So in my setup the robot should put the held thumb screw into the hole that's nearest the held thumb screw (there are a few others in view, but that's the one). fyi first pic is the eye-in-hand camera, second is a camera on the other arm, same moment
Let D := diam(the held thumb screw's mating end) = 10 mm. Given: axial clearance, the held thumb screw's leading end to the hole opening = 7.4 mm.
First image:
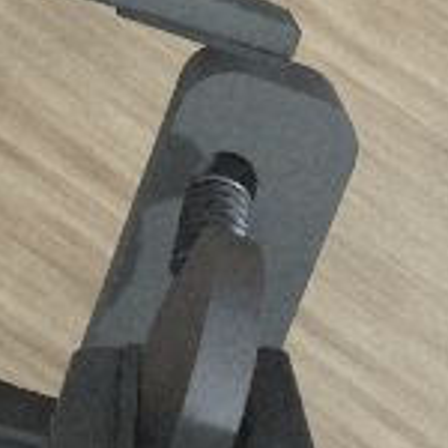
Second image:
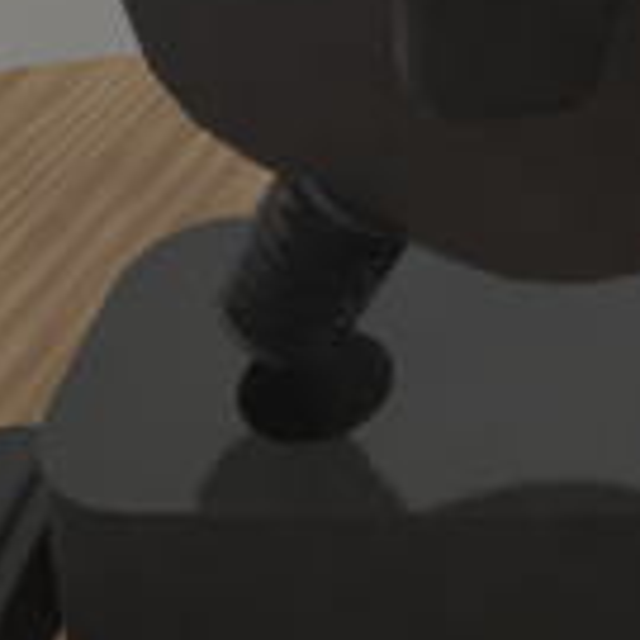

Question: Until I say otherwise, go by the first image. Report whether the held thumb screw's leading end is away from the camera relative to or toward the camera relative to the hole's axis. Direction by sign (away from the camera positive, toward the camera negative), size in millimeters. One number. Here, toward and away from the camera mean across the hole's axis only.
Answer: -2
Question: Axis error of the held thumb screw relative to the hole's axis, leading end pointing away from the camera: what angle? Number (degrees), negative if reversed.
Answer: -28
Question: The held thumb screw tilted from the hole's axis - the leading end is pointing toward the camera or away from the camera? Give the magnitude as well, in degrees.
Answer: Toward, 28°
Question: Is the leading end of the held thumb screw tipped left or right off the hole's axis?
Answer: Right
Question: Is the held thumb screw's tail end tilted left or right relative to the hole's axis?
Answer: Left
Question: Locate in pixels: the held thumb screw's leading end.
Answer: (219, 193)
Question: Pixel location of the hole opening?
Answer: (223, 184)
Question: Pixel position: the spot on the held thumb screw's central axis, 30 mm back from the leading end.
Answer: (175, 414)
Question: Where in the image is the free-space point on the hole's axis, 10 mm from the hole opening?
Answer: (226, 217)
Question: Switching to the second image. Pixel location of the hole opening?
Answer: (316, 381)
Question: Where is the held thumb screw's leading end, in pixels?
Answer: (278, 309)
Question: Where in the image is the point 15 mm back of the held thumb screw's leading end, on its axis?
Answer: (383, 146)
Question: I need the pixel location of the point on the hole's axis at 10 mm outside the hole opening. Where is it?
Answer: (307, 260)
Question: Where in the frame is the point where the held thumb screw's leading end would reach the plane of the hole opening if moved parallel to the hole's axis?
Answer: (285, 399)
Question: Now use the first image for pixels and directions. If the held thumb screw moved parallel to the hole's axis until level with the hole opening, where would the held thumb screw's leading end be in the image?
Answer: (217, 170)
